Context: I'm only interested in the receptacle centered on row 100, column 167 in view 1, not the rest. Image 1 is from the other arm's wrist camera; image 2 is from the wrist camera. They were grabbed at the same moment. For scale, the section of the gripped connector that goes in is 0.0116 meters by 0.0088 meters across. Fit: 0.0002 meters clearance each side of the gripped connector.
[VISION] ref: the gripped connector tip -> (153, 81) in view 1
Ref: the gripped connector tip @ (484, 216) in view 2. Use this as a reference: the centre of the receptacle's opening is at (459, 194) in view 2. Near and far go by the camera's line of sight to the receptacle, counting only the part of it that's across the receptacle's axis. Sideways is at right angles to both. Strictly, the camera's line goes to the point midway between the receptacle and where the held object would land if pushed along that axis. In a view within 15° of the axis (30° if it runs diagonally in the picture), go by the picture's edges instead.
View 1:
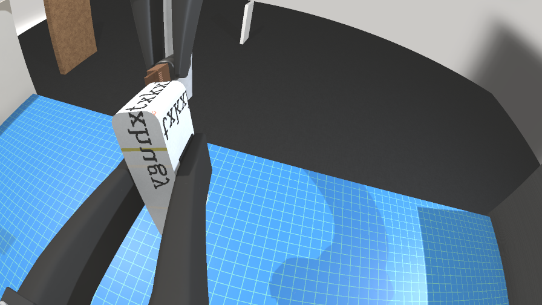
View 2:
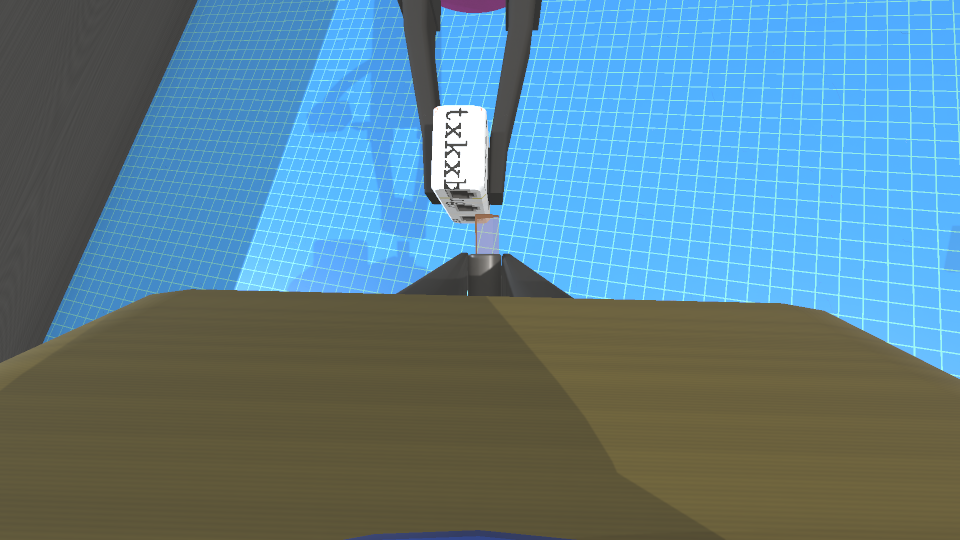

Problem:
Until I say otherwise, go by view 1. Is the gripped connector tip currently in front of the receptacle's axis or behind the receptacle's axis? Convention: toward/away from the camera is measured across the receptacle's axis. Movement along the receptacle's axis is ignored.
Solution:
behind
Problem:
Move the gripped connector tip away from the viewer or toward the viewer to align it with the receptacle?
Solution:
toward
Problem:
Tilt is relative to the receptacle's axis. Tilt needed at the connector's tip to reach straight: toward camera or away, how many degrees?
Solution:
Away, 3°
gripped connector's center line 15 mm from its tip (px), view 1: (164, 73)
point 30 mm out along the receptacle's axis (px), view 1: (186, 79)
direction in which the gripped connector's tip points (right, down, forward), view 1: [0.02, 0.54, -0.84]
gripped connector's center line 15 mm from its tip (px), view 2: (484, 254)
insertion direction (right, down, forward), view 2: [0.02, -1.00, 0.08]
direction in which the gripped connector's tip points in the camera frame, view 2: [0.00, -1.00, 0.03]
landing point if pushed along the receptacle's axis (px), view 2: (485, 190)
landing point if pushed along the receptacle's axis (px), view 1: (145, 88)
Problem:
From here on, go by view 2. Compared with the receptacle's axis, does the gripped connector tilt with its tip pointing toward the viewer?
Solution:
yes
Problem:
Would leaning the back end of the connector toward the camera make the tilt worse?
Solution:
No
